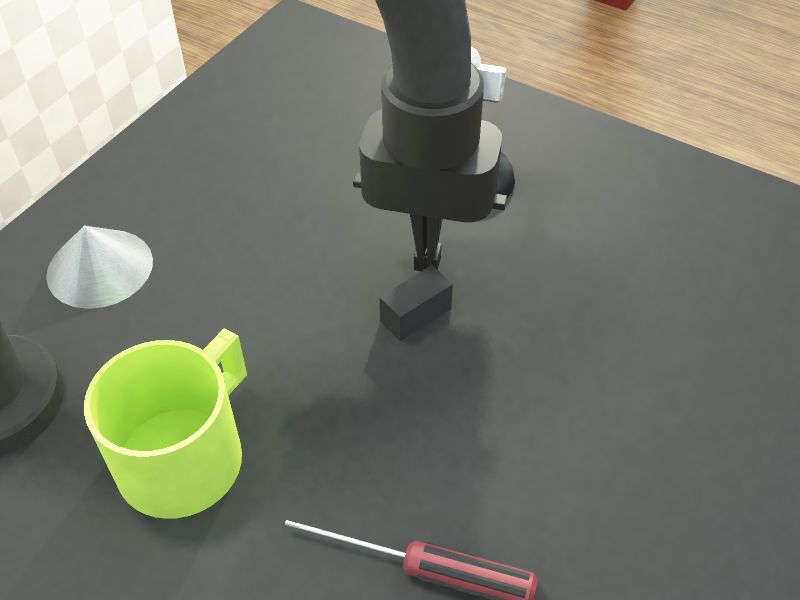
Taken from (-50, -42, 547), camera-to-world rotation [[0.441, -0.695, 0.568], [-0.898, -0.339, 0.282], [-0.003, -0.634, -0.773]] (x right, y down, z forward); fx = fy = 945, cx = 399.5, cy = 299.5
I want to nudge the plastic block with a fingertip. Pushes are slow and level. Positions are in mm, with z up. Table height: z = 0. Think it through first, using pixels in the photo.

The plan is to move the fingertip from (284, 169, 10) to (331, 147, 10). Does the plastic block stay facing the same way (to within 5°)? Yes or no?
Center of mass: (416, 303)
Path: (342, 352) to (400, 316)
The line of the push goes through the center of mass.
That leaves almost no lever to turn it.
Answer: Yes
